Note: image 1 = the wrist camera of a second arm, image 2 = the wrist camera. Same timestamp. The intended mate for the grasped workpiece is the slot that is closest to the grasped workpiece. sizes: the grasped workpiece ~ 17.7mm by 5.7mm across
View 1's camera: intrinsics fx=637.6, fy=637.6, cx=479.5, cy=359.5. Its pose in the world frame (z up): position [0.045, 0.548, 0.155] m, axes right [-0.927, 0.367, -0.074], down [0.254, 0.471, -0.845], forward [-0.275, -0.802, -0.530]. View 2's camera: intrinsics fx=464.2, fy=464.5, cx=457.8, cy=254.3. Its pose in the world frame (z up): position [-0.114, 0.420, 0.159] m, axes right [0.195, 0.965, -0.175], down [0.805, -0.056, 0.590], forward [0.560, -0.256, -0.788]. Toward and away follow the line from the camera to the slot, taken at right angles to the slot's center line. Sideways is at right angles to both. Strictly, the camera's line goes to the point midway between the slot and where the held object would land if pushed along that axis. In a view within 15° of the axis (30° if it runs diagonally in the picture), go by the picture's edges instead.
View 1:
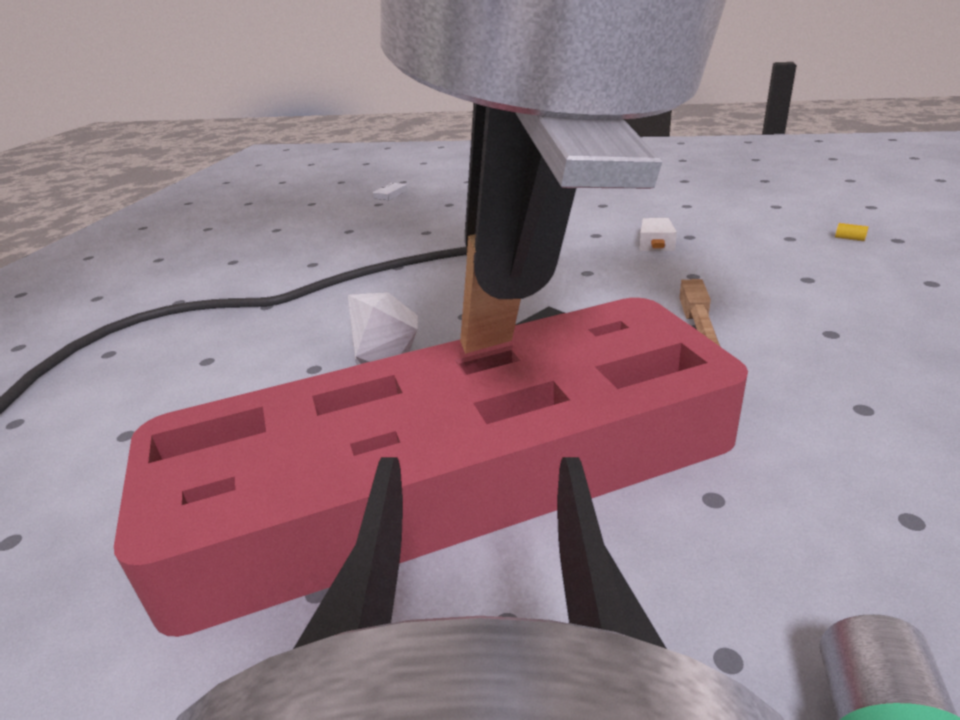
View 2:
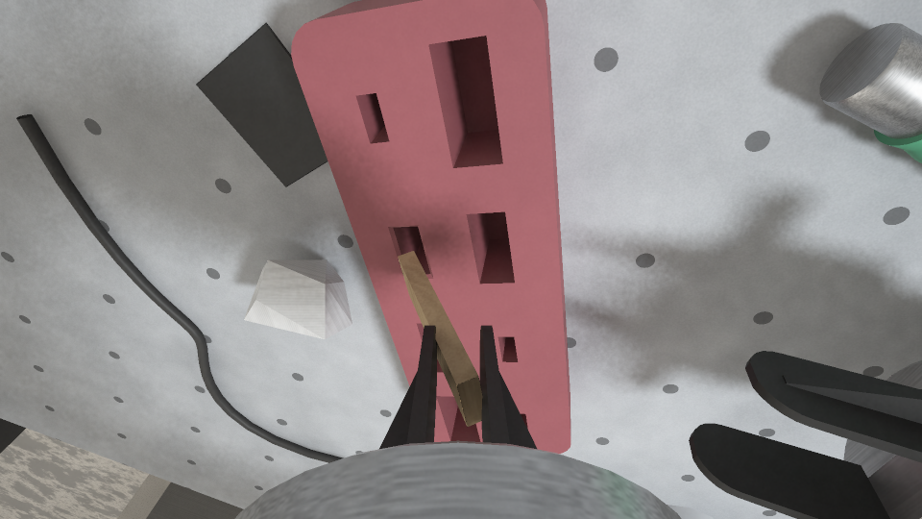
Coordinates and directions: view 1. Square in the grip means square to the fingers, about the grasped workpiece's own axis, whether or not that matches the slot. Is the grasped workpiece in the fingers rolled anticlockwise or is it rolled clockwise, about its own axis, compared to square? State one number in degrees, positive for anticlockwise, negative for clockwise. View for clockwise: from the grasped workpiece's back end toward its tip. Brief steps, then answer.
Across its tip, its midline runs from [462, 347] to [509, 334]
Square in the fingers, that would run from [461, 343] to [510, 337]
So it's rolled about 9° anticlockwise
So: 9

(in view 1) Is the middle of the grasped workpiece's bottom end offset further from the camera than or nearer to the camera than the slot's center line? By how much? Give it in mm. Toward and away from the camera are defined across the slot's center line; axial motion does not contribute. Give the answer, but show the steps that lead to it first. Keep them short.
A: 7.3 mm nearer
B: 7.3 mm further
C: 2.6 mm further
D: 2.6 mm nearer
View 1: tip at [486, 340], slot at [489, 359]
View 2: tip at [411, 273], slot at [411, 253]
Let g be the gap along the axis, d the offset away from view 1's camera, and s the offset to the right in view 1
s ≈ -0.8 mm
In view 1 it looks 6.9 mm out along the axis: 0.85 g + 0.53 d = 6.9
In view 2 it looks 2.7 mm across the axis (right is positive): -0.97 d - 0.23 s = 2.7
Solving: g = 9.7 mm, d = -2.6 mm
So: D

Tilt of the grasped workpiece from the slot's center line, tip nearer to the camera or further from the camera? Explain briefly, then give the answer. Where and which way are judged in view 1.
If it were straight, the grasped workpiece would be seen about 60° from end-on
It's seen about 31° from end-on
Its back end leans 60 - 31 = 29° nearer to the camera, so its tip points further from the camera
So: further

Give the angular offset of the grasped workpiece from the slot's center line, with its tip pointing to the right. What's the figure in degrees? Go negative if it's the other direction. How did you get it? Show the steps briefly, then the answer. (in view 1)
Tip at [486, 340]
20 mm back along its center line: [490, 310]
If it were straight, that would be at [482, 290]
The difference has a component of 7.0 px to the right
At about 2.98 px/mm, that's 7.0 / 2.98 = 2.3 mm
Its back end leans asin(2.3 / 20) = 7° that way, so its tip points to the left
So: -7
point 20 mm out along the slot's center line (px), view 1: [485, 311]
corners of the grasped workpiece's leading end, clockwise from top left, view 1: [460, 340], [506, 327], [511, 340], [465, 353]
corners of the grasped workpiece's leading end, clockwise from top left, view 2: [397, 256], [413, 250], [424, 289], [409, 295]
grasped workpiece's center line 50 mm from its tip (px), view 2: [462, 380]
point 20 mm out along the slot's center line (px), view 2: [395, 289]
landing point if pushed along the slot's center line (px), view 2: [418, 256]
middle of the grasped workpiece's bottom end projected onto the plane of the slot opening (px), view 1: [487, 363]
